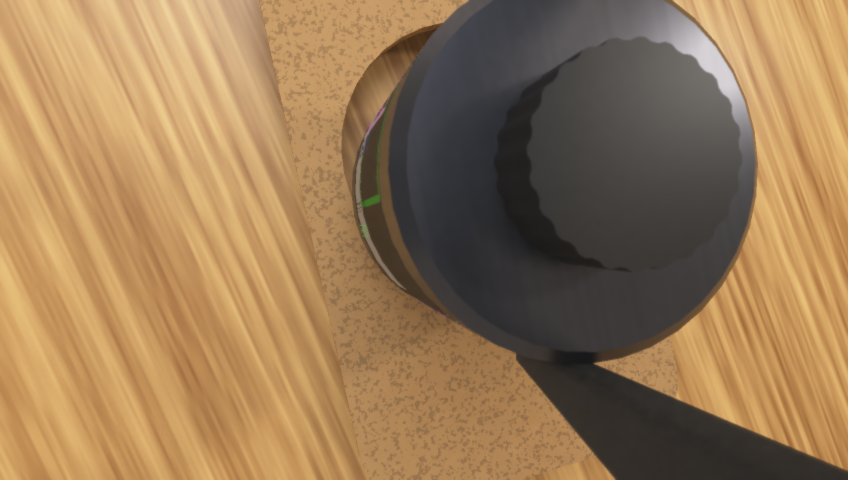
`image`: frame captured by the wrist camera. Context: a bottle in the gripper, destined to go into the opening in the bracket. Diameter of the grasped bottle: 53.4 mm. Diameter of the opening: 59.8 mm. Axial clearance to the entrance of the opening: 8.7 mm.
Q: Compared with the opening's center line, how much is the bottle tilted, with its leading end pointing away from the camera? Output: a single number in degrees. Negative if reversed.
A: 0

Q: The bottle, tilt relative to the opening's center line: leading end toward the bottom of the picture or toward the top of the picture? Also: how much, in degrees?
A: 0°

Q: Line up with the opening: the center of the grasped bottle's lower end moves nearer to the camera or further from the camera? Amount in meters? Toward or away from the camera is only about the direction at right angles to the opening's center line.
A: 0.005 m further

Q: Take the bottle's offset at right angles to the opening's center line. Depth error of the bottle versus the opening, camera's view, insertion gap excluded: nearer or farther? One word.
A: nearer

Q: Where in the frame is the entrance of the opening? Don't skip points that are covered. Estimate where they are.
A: [468, 149]

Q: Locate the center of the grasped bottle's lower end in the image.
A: [471, 192]

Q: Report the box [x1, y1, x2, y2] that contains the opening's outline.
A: [341, 21, 586, 275]

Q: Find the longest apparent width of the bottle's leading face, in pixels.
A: 223

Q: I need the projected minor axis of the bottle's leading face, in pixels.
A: 213

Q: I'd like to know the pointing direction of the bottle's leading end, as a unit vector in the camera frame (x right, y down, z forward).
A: [-0.20, -0.02, 0.98]

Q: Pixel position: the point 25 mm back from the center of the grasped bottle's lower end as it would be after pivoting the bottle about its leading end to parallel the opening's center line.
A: [508, 183]

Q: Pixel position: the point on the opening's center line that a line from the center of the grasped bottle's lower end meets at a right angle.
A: [479, 144]

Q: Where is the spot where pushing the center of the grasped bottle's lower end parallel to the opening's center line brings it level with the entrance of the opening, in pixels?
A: [461, 194]

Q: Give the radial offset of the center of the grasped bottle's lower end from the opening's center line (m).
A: 0.011
